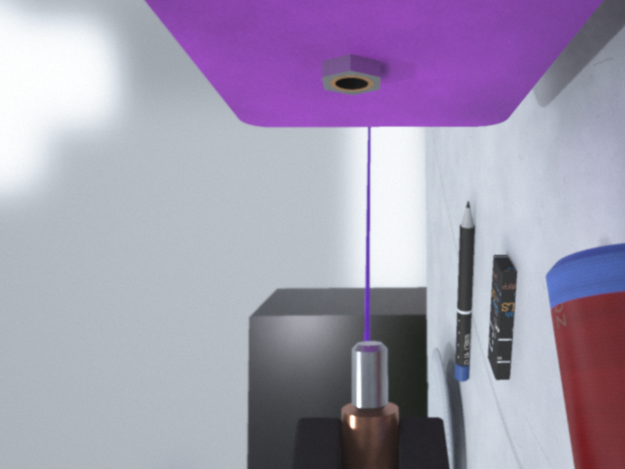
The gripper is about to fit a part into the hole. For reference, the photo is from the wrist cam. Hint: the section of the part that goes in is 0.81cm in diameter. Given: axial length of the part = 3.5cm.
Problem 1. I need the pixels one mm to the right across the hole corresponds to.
3.9
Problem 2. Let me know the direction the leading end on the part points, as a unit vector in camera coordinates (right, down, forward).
[-0.01, -0.98, 0.18]
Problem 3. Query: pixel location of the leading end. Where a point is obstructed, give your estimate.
[369, 343]
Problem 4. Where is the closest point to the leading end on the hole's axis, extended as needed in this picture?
[350, 343]
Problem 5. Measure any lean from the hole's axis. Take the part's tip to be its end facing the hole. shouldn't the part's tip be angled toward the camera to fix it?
no
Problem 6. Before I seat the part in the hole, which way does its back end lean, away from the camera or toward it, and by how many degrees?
Away from the camera, by 4 degrees.
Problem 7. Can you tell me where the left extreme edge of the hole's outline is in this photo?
[335, 83]
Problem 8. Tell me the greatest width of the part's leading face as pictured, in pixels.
24
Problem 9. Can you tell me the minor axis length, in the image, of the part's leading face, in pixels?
4
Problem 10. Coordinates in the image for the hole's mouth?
[351, 83]
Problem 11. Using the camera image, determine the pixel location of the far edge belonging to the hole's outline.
[352, 89]
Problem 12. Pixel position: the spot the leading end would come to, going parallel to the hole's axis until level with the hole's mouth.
[368, 83]
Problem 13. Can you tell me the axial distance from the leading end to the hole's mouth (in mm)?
64
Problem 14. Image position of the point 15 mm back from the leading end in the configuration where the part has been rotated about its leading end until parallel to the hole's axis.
[369, 414]
